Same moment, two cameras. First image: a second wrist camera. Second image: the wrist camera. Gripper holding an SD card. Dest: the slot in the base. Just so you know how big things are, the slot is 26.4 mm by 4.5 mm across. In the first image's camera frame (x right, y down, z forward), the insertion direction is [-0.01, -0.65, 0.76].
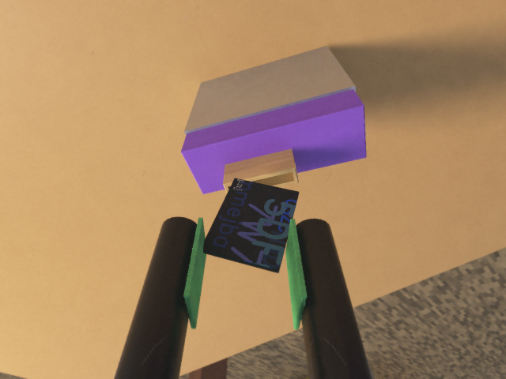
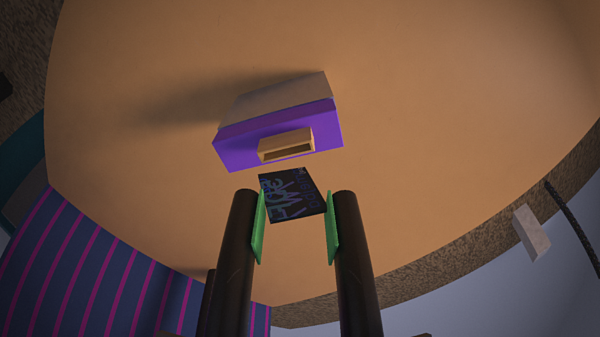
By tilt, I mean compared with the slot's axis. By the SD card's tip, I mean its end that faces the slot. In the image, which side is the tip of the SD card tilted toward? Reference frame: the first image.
Right
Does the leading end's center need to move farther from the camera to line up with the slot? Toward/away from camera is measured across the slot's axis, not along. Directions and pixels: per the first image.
yes
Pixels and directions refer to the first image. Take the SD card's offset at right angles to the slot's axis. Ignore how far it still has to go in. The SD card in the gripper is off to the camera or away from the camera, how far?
To the camera, 5.7 mm.
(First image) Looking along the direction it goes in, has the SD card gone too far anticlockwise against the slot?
No
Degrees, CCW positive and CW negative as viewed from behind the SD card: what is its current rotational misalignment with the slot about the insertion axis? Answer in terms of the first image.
-17°
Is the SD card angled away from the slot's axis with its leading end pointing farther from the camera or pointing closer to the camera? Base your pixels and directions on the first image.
closer
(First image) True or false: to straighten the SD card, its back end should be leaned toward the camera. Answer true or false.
true
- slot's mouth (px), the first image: [260, 183]
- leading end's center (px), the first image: [266, 186]
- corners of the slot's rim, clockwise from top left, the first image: [227, 186], [292, 172], [294, 180], [231, 194]
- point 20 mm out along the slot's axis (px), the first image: [262, 220]
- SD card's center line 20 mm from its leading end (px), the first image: [250, 229]
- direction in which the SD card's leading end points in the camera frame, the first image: [0.28, -0.69, 0.67]
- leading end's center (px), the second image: [281, 171]
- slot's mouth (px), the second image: [285, 152]
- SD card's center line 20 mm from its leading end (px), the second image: [292, 197]
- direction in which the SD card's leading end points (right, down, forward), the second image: [-0.29, -0.53, 0.79]
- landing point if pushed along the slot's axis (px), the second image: [282, 161]
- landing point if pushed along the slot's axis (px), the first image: [265, 172]
